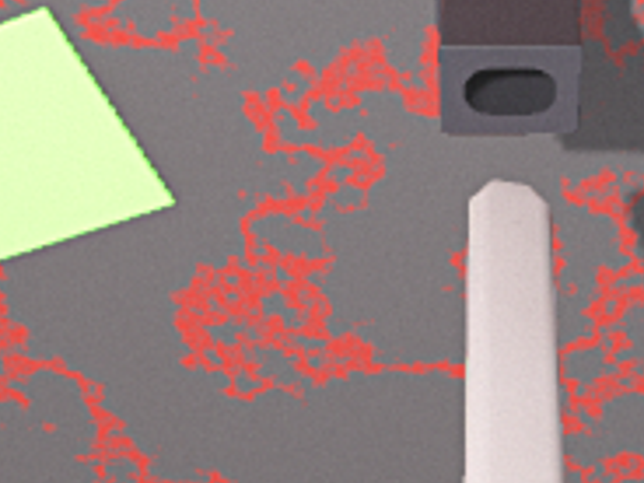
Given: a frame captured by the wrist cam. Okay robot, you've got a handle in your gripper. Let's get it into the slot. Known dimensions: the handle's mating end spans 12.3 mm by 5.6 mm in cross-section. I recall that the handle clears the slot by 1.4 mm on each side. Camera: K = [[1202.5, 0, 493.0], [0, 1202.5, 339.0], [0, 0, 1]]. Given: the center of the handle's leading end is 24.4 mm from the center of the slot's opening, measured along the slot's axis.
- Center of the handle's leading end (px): (510, 191)
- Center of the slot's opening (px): (510, 92)
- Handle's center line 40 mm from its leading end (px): (513, 407)
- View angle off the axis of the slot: 30°
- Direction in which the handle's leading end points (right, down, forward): [0.00, -0.76, 0.65]
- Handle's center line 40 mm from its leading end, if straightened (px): (513, 378)
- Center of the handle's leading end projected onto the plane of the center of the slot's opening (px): (508, 104)
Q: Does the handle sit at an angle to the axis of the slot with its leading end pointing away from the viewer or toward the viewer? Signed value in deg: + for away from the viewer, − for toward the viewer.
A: -8
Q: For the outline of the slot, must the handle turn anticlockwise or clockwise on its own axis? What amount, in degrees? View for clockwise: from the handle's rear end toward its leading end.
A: Anticlockwise, 13°
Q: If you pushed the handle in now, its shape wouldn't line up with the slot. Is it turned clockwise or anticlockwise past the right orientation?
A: It's turned clockwise past it.
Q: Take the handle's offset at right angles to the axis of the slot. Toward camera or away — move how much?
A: 2.4 mm toward the camera.
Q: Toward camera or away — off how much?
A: 2.4 mm away from the camera.
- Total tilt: 8°
